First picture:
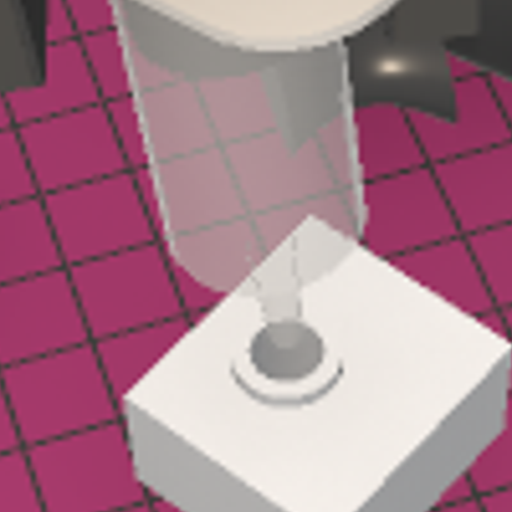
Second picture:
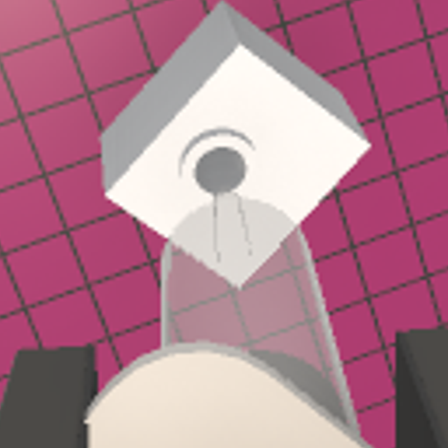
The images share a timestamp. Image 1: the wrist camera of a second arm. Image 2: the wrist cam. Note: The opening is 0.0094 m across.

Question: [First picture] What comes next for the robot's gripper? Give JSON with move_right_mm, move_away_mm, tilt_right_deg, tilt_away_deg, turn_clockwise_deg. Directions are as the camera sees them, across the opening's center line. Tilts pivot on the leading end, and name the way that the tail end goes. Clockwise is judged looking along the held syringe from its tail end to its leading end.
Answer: {"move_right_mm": 0.0, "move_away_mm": 1.6, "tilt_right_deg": 6, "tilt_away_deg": -5, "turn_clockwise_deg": 0}

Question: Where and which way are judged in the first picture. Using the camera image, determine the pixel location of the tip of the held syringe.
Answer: [286, 333]

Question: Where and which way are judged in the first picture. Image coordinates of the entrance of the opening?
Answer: [286, 350]

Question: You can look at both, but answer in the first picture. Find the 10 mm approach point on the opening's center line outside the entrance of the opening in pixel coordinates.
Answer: [285, 302]

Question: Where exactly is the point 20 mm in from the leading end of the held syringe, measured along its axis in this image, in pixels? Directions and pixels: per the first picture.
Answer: [265, 218]

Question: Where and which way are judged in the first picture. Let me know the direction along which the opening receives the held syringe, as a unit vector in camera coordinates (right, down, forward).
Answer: [0.03, 0.48, 0.88]

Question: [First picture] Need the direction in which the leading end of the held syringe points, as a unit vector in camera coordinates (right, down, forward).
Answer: [0.13, 0.55, 0.82]

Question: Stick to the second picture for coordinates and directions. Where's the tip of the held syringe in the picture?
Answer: [226, 199]

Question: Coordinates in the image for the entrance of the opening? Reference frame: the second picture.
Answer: [220, 170]

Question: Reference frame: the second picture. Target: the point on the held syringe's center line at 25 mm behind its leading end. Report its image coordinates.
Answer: [239, 291]

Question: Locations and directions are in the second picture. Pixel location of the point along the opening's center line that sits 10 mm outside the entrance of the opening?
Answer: [230, 206]

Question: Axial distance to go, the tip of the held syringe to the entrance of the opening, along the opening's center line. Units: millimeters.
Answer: 5.8 mm

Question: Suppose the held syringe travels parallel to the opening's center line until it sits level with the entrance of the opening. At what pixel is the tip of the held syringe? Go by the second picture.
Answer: [220, 178]

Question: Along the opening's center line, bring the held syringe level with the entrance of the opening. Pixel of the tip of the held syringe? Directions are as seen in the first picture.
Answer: [287, 361]

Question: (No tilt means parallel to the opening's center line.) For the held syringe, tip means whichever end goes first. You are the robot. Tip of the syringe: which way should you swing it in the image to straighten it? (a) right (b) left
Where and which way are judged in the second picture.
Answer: b

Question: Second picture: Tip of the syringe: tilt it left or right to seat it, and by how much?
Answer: Left by 4°
